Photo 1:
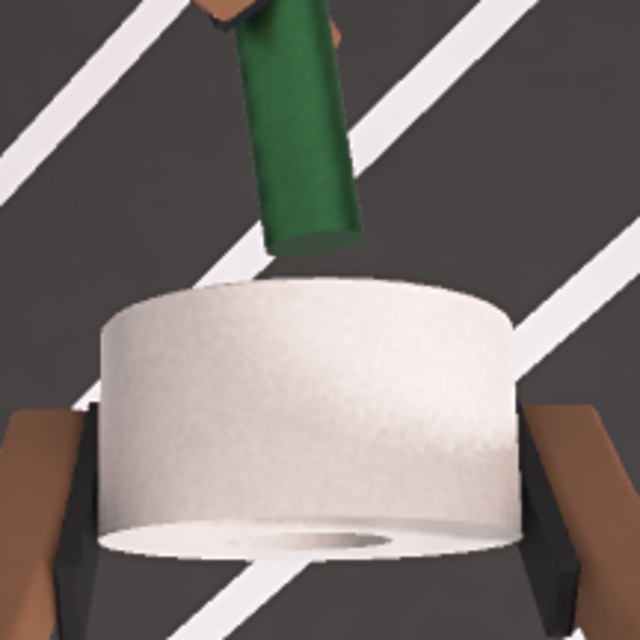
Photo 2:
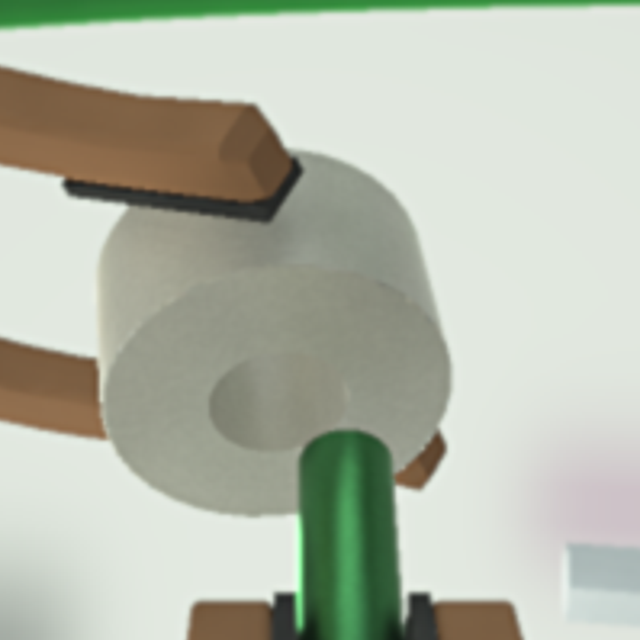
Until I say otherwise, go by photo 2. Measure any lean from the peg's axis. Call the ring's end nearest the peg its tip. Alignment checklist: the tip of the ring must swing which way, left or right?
left
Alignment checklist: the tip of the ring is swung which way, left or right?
right
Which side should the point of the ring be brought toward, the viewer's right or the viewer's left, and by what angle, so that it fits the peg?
The viewer's left, 7°
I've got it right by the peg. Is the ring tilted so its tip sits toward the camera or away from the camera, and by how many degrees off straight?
Tip away from the camera, 5°
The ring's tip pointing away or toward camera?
away
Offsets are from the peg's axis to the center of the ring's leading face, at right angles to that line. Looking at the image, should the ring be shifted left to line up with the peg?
No
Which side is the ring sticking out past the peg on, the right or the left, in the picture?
left
